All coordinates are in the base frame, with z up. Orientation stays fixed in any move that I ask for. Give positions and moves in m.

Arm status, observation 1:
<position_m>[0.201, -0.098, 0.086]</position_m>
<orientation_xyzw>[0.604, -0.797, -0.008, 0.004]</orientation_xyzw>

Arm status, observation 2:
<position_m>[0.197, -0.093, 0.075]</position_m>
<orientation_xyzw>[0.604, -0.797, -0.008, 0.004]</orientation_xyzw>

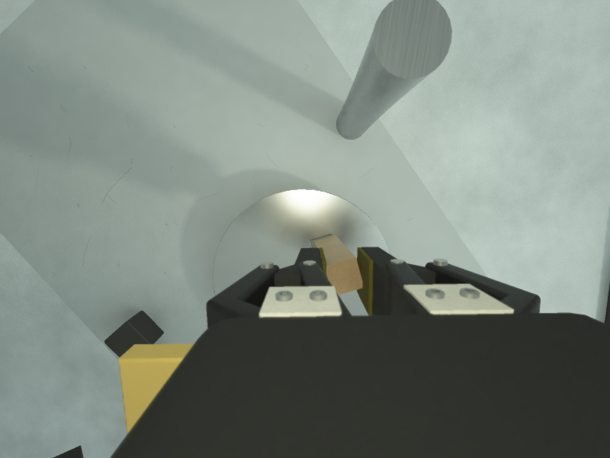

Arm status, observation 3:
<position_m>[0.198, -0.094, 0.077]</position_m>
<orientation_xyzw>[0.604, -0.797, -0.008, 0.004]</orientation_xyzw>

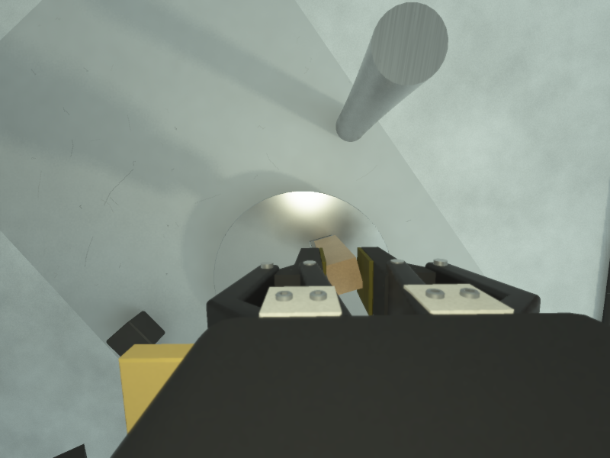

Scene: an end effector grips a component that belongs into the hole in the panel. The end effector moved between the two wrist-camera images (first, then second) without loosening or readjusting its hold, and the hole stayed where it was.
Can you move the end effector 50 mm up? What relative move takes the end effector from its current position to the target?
[0.000, 0.000, 0.050]

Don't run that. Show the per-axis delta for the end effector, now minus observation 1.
[-0.003, 0.004, -0.009]

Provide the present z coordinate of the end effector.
0.077 m
